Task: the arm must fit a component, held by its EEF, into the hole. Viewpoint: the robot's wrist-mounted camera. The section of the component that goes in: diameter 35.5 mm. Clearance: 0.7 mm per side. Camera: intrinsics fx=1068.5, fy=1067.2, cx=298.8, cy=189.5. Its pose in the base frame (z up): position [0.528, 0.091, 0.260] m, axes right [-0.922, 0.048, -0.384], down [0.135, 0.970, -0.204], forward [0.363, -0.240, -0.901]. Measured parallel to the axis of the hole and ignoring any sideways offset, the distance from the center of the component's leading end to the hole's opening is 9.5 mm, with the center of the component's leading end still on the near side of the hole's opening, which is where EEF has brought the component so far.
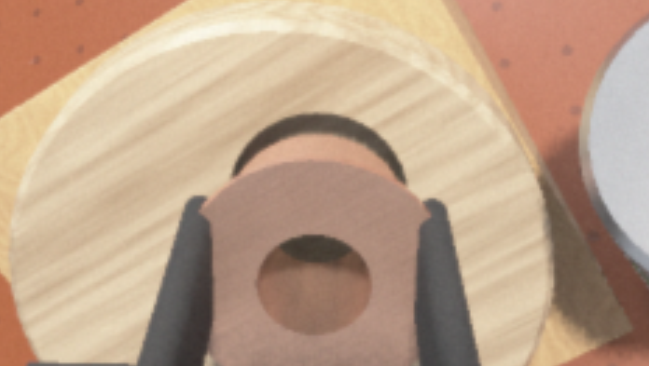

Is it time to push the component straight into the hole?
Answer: Yes. It's lined up and straight, so push it straight in.
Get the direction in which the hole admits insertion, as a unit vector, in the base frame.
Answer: [0.24, -0.62, -0.75]
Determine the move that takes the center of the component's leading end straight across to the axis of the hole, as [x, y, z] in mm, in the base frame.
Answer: [-0.1, -0.2, 0.2]
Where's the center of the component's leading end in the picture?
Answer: [316, 218]
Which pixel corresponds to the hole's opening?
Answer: [318, 196]
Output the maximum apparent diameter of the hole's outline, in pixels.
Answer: 179 px
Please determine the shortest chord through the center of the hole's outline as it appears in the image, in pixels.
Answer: 161 px
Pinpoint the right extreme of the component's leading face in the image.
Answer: [406, 223]
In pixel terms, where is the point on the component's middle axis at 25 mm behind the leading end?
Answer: [314, 280]
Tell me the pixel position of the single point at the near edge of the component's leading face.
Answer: [321, 135]
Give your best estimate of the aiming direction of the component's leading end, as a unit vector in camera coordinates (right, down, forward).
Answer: [0.03, -0.42, 0.91]
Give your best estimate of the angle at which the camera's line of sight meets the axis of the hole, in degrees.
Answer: 25.0°
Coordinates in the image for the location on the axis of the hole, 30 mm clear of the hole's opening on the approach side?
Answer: [313, 266]
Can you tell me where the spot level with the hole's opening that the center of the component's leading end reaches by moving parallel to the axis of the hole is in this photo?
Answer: [318, 197]
